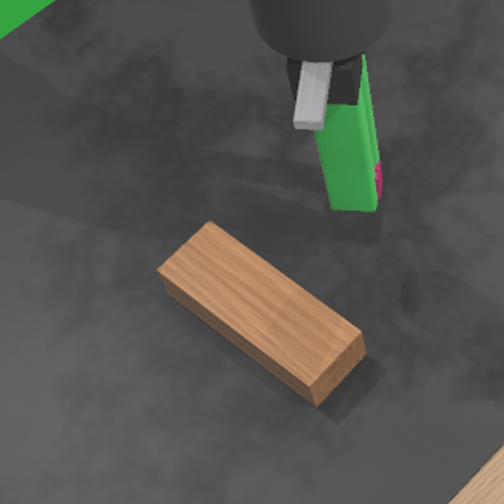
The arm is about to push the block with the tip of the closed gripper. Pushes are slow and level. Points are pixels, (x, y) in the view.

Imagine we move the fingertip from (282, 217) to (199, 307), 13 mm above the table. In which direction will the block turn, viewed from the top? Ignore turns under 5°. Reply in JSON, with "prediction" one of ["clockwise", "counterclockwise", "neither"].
{"prediction": "counterclockwise"}
